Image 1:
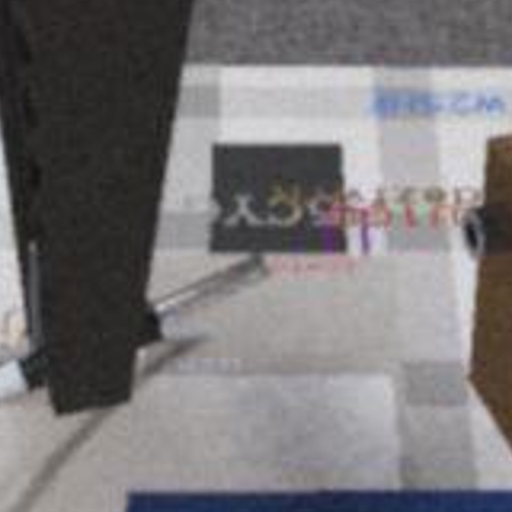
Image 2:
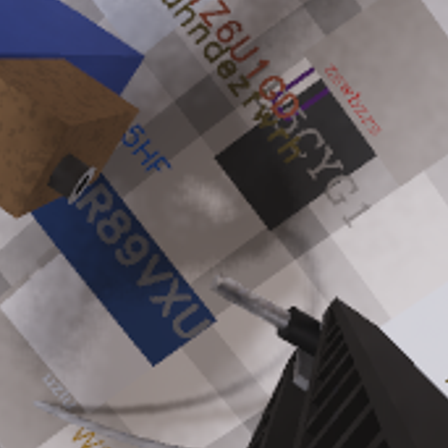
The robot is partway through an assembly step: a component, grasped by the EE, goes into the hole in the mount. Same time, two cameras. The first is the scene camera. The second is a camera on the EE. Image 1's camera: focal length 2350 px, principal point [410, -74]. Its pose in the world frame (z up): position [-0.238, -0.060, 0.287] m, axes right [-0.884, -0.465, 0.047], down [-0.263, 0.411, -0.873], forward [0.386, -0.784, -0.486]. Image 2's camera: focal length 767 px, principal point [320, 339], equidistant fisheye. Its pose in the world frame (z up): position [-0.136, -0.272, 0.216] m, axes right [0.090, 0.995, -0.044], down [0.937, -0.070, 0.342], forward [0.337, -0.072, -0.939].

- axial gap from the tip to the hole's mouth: 3.31 cm
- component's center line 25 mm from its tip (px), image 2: [313, 336]
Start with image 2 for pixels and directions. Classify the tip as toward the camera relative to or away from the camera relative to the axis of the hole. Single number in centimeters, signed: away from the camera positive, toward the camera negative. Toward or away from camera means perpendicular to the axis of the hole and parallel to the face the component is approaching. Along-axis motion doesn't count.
-0.20
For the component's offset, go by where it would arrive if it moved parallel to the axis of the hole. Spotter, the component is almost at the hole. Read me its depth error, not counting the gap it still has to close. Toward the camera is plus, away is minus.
+2.0 mm
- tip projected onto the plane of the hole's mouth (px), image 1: [472, 223]
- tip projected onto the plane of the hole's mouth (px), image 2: [78, 186]
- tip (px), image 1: [266, 263]
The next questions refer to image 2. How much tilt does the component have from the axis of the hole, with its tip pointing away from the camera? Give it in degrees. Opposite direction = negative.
-18.2
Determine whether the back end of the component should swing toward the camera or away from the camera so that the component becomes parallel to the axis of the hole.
toward
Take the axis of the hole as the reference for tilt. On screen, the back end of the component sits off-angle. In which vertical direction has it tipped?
Up
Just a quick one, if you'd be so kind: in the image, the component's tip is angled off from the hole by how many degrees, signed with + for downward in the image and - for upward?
+5.0°
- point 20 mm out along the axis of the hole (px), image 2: [162, 241]
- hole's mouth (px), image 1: [471, 234]
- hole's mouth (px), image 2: [81, 185]
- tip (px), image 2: [214, 281]
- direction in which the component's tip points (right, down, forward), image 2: [-0.77, -0.43, -0.47]
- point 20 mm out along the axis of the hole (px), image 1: [349, 258]
